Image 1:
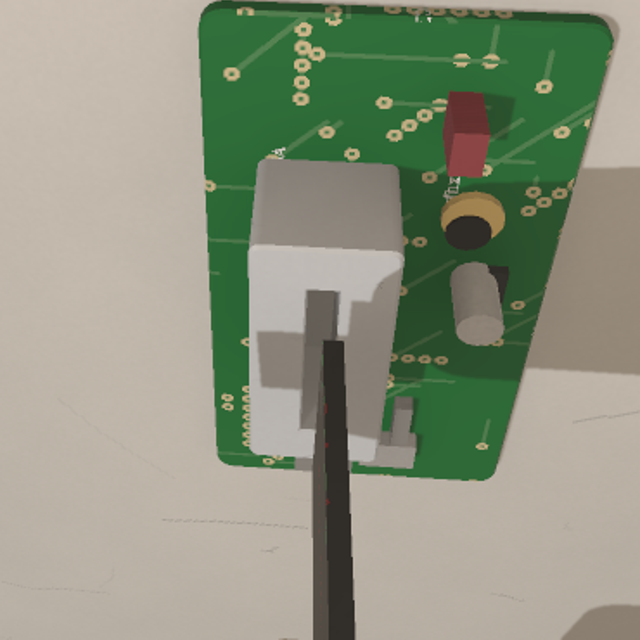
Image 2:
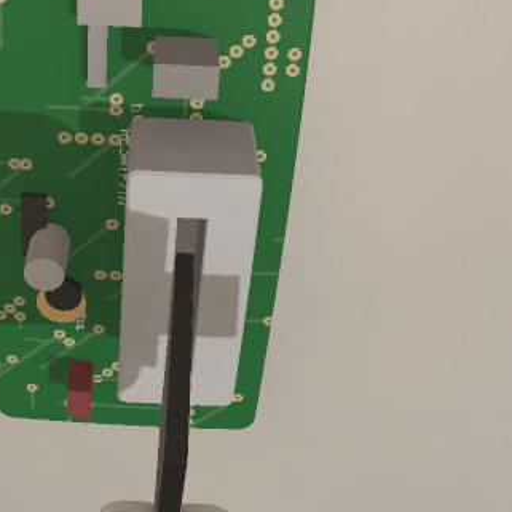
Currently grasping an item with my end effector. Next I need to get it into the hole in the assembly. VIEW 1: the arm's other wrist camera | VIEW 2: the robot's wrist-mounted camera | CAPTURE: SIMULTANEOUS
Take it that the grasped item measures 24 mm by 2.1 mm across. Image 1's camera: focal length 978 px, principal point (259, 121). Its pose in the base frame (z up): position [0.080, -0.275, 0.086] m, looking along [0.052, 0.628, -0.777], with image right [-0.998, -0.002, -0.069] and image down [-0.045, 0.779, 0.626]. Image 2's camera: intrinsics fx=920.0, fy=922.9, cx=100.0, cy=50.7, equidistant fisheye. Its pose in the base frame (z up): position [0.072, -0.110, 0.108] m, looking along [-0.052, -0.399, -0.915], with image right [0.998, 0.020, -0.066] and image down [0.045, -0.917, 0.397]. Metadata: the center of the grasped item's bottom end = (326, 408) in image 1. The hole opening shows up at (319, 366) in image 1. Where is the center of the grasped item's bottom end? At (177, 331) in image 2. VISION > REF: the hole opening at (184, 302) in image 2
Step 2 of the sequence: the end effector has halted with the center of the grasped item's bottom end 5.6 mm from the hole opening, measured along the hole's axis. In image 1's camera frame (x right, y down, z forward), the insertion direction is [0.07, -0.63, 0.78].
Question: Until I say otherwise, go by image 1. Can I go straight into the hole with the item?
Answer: No. Shift the item 1 mm left. Then guide it straight in.
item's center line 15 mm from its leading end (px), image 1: (329, 541)
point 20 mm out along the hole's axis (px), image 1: (314, 534)
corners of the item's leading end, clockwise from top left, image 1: (322, 338), (343, 339), (330, 469), (312, 468)
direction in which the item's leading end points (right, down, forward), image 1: [0.03, -0.63, 0.78]
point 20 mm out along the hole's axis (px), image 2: (186, 414)
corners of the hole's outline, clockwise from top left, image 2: (177, 218), (206, 220), (190, 374), (164, 373)
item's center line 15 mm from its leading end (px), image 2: (172, 418)
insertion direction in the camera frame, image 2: [0.07, -0.40, 0.92]
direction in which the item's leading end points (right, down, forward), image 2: [0.10, -0.39, 0.92]
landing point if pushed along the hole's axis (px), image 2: (177, 302)
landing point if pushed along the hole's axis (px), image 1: (327, 366)
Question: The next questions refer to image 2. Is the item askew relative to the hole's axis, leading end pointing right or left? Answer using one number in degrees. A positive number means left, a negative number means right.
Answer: -2
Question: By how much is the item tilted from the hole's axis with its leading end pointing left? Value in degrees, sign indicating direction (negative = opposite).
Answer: -2
